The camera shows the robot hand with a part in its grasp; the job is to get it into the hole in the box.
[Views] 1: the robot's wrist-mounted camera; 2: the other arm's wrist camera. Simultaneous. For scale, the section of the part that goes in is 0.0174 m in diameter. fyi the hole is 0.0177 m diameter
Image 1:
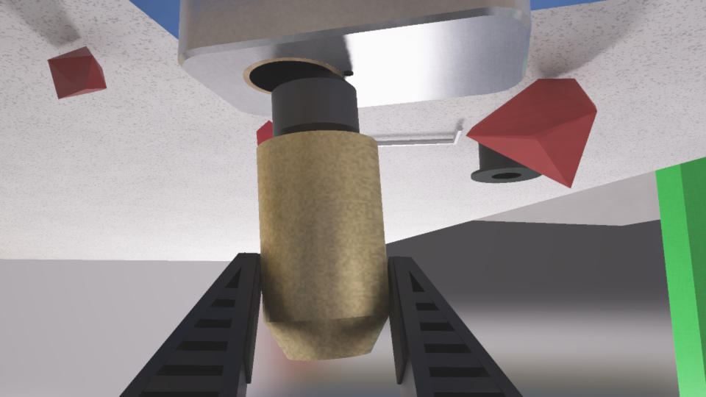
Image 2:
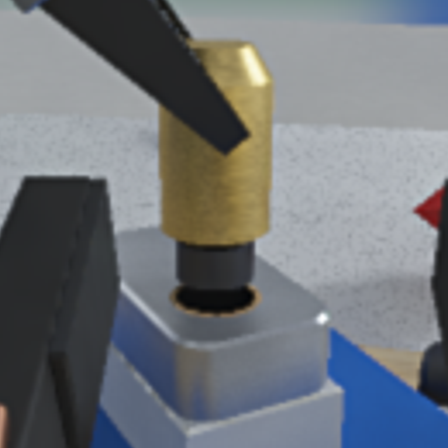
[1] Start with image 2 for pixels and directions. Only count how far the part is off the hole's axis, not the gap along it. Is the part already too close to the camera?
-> No
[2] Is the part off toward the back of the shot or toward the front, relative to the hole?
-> Toward the back
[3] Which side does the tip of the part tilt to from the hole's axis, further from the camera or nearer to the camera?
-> Nearer
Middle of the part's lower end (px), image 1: (313, 82)
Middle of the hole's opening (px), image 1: (293, 79)
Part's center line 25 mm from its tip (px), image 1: (320, 202)
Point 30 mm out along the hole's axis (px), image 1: (292, 225)
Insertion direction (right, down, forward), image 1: [-0.01, -0.99, 0.17]
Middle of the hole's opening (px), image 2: (215, 296)
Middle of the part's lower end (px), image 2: (214, 286)
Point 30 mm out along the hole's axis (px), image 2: (217, 165)
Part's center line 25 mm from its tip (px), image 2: (215, 178)
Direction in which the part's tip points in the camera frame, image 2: [-0.02, 0.97, 0.26]
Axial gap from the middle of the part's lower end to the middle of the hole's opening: 0 mm
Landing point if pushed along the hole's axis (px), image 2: (214, 288)
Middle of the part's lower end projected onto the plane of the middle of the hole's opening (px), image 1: (313, 80)
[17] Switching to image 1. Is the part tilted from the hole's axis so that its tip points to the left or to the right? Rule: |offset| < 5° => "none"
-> none
